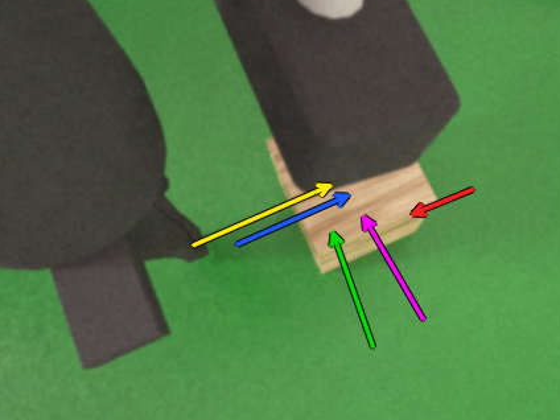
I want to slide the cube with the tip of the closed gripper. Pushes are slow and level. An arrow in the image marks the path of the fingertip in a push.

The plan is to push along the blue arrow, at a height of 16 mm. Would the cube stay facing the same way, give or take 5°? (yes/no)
yes
